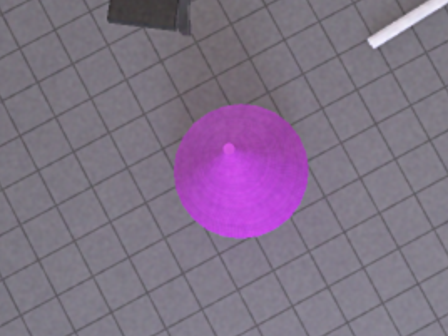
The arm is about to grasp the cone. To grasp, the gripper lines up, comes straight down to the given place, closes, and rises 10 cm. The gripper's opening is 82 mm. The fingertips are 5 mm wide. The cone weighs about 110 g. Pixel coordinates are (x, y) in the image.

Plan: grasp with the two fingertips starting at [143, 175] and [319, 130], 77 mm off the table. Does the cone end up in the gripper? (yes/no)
yes
